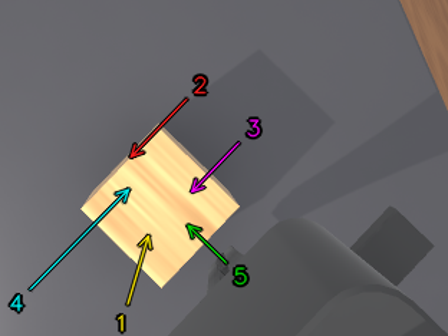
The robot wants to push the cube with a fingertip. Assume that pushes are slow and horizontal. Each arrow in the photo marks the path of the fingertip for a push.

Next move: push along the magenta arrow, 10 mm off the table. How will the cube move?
It slides, and turns clockwise by about 10° (seen from above).
